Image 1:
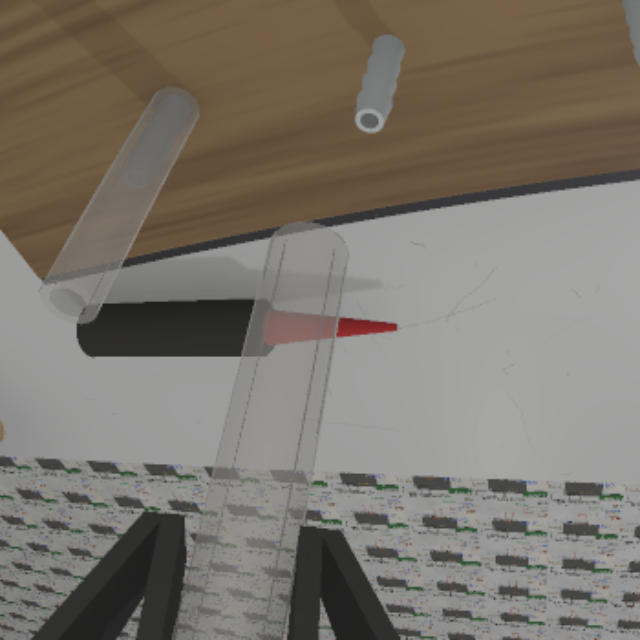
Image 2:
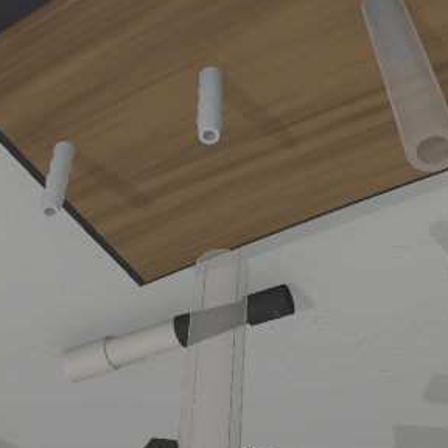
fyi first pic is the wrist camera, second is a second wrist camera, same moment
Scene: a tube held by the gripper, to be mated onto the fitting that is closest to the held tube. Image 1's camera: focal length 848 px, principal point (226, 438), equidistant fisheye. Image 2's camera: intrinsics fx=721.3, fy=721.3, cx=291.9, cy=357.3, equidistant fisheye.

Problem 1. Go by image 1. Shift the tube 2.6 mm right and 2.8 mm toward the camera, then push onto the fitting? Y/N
No. That move goes the wrong way. Swing the tube's tail end 4° left, pivoting on its leading end. Shift the tube 2.6 mm right and 2.8 mm away from the camera. Then guide it straight on.
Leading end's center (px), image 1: (309, 249)
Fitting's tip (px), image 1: (369, 120)
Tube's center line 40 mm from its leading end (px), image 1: (231, 619)
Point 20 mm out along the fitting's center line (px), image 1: (344, 216)
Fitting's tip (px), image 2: (209, 135)
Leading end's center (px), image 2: (222, 266)
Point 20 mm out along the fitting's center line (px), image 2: (207, 209)
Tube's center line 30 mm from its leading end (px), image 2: (210, 430)
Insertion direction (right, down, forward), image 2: [-0.07, -0.82, 0.57]
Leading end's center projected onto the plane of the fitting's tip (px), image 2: (221, 148)
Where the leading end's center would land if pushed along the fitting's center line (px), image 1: (354, 98)
